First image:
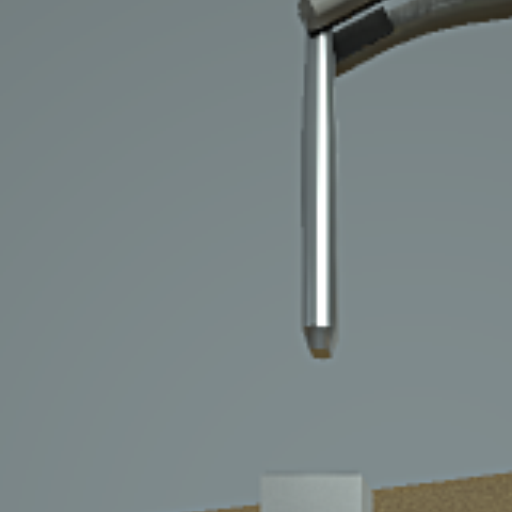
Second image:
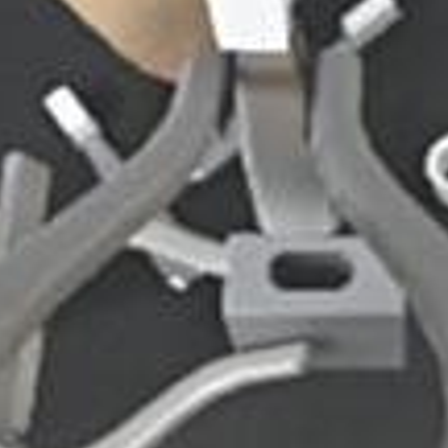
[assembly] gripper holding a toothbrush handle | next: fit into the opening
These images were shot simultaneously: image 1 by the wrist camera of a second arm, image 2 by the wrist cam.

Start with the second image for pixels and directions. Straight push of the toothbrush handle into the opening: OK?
Yes. It's lined up and straight, so slide it straight in.
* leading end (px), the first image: [320, 354]
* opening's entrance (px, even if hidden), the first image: [319, 479]
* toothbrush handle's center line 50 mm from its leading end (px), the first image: [320, 114]
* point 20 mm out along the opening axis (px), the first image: [319, 384]
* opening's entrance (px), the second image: [310, 271]
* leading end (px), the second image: [301, 227]
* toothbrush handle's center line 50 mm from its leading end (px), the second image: [282, 115]
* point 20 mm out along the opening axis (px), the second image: [304, 237]
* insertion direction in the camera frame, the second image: [-0.02, 0.49, 0.87]
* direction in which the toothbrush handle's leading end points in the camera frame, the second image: [-0.02, 0.49, 0.87]
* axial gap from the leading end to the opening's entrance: 2.6 cm
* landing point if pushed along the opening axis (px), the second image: [309, 272]
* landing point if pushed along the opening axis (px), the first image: [321, 479]

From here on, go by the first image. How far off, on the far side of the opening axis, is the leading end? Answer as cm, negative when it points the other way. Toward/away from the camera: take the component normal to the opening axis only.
0.0

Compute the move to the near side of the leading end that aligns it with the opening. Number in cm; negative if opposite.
0.0
